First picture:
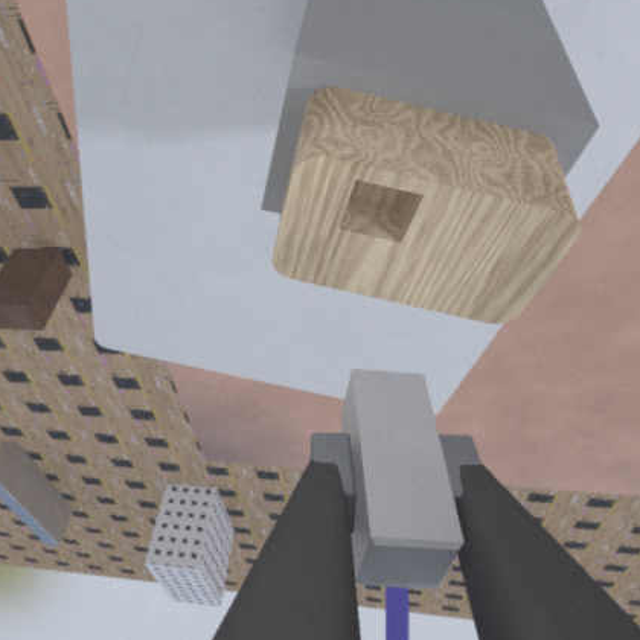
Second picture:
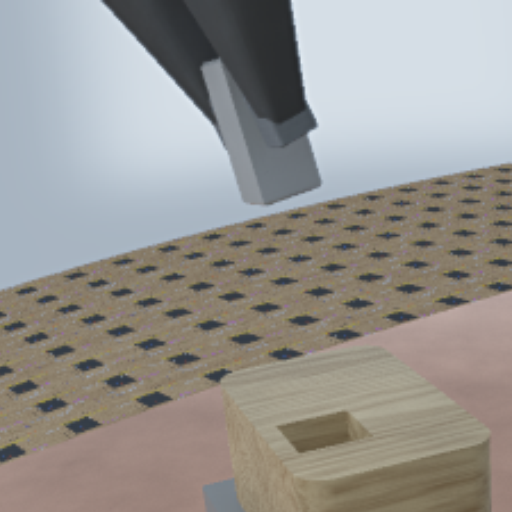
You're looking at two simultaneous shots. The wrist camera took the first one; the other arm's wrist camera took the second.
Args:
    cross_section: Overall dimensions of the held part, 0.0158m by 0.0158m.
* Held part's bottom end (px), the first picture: [380, 392]
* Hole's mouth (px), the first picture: [379, 212]
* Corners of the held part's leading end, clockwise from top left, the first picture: [355, 368], [418, 373], [404, 414], [344, 409]
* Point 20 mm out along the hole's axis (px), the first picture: [378, 258]
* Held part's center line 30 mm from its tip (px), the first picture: [400, 523]
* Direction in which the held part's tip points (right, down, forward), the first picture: [0.01, -0.57, 0.82]
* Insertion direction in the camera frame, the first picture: [0.13, -0.68, 0.72]
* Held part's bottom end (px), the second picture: [282, 195]
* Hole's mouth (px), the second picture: [323, 431]
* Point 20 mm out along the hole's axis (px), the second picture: [316, 362]
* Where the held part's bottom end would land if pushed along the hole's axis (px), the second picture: [307, 434]
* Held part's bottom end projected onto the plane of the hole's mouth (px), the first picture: [383, 201]
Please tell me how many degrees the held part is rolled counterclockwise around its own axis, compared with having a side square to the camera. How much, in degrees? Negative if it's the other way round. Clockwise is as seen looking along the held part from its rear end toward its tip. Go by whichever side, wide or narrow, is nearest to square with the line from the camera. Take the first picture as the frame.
-17
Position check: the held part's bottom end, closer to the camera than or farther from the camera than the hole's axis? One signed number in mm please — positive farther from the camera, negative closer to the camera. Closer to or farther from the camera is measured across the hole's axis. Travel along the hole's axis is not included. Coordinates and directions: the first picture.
-4.4
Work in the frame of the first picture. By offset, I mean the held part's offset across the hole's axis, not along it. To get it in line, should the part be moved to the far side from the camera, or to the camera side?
To the far side from the camera, 4.4 mm.
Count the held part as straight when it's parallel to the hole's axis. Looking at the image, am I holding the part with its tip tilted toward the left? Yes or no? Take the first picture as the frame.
Yes
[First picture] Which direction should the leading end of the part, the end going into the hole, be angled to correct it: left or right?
right
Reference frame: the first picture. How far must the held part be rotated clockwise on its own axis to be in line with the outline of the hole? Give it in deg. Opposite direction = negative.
5
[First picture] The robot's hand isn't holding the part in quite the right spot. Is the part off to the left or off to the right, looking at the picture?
It's off to the right.
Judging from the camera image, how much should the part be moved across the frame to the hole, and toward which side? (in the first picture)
1.3 mm toward the left
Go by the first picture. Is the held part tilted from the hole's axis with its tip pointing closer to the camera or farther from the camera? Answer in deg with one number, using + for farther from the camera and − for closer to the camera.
8
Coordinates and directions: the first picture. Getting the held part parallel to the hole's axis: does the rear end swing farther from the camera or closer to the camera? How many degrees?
Farther, 8 degrees
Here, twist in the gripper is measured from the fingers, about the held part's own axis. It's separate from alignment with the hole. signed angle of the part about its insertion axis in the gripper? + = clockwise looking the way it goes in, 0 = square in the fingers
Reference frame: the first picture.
+6°
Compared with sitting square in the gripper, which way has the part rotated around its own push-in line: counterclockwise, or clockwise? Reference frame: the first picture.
It has rotated clockwise, by 6 degrees.
